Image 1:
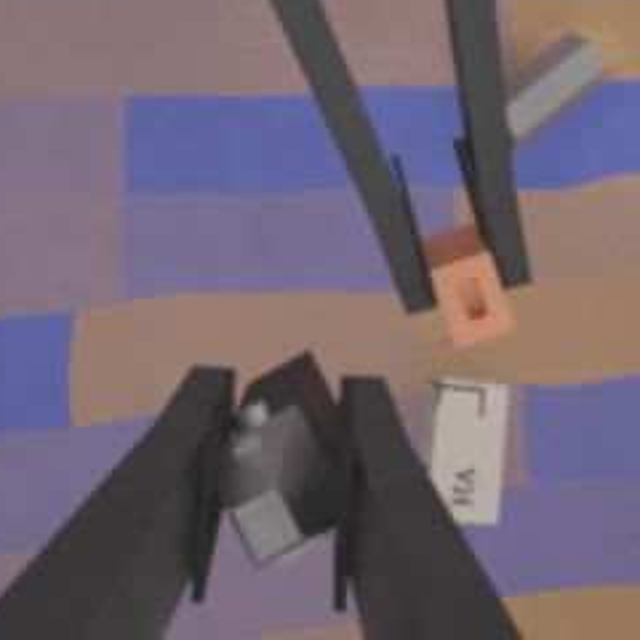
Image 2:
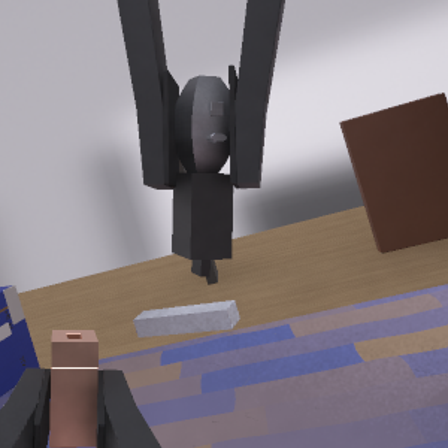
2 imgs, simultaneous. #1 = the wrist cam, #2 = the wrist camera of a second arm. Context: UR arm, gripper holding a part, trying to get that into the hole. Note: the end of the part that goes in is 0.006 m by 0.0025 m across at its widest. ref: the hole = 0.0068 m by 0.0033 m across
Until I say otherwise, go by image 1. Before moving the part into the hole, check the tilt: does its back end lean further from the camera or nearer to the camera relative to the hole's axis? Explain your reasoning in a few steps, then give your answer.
If it were straight, the part would be seen about 21° from end-on
It's seen about 16° from end-on
Its back end leans 21 - 16 = 5° nearer to the camera, so its tip points further from the camera
Answer: nearer
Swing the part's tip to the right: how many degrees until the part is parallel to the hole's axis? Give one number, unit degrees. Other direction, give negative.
-1
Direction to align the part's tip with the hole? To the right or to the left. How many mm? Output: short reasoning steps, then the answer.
Tip at (299, 392), hole at (472, 300)
Gap along the axis ≈ 15.3 mm
Pushed straight in, it lands at (302, 359)
Its miss has a component of 176.9 px to the left
Scale that way ≈ 5.59 px/mm
Offset = 176.9 / 5.59 = 31.6 mm
Answer: right, 31.6 mm
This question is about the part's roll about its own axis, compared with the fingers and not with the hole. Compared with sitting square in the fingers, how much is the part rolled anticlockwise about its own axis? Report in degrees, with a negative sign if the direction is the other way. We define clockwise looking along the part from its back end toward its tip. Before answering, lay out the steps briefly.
Across its tip, its midline runs from (292, 395) to (305, 388)
Square in the fingers, that would run from (291, 391) to (306, 392)
So it's rolled about 32° anticlockwise
Answer: 32
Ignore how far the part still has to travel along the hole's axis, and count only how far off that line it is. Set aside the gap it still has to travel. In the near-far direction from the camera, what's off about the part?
It's too far from the camera.
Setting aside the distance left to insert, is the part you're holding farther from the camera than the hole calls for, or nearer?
Farther
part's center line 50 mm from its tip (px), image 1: (267, 521)
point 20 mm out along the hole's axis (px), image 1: (489, 336)
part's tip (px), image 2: (200, 274)
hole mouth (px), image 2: (74, 335)
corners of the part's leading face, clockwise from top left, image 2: (191, 272), (200, 272), (210, 276), (200, 277)
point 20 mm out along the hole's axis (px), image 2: (75, 255)
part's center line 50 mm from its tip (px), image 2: (204, 80)
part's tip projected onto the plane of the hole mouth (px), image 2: (200, 335)
